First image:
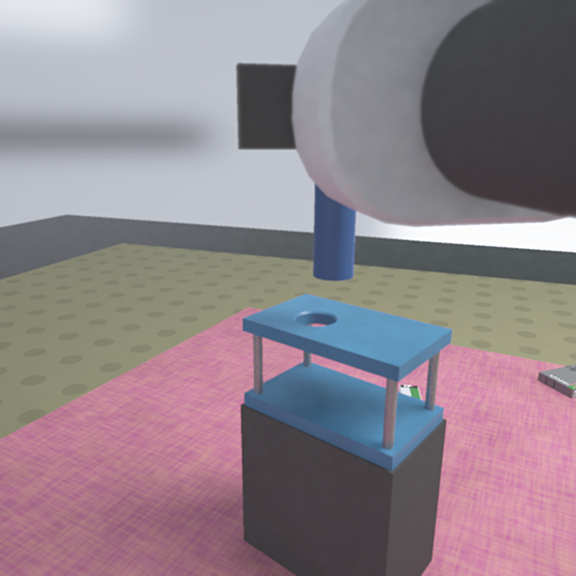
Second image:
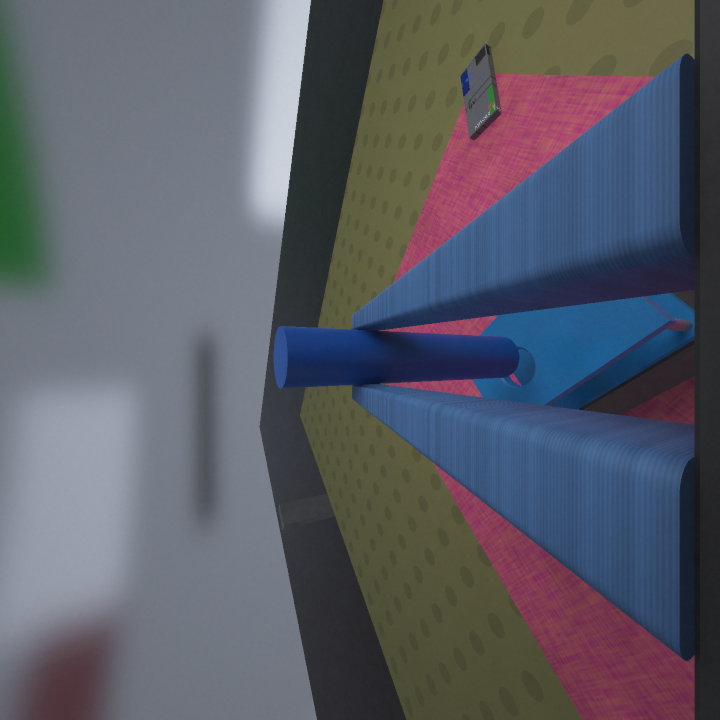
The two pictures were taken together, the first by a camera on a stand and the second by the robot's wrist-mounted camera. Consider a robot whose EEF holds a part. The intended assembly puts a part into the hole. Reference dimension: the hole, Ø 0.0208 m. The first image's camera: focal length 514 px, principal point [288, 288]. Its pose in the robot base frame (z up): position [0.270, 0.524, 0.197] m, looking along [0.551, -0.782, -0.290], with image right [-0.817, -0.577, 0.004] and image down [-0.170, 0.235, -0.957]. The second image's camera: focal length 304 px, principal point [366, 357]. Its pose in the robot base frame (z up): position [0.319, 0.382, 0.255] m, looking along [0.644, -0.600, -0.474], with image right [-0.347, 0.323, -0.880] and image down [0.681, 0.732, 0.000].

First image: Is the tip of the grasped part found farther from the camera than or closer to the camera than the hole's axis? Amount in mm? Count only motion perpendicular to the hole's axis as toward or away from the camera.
closer, 8.2 mm
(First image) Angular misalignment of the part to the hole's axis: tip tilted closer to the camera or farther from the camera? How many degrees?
0 degrees
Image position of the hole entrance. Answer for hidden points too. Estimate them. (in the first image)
[315, 318]
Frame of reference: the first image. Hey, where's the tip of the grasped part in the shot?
[333, 275]
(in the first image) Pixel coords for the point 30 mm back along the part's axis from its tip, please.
[335, 213]
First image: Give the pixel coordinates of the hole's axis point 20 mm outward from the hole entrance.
[316, 280]
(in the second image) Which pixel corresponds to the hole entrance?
[515, 367]
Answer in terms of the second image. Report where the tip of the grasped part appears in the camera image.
[500, 357]
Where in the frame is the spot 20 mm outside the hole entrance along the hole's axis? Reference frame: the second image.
[490, 368]
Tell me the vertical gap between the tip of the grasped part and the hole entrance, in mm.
25.2 mm
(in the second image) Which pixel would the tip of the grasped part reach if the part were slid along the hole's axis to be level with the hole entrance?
[533, 357]
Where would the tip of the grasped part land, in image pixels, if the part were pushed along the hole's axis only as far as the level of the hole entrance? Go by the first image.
[331, 324]
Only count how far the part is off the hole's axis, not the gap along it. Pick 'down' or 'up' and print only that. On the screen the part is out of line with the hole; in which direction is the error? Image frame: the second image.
up
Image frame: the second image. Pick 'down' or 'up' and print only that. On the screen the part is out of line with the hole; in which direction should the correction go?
down
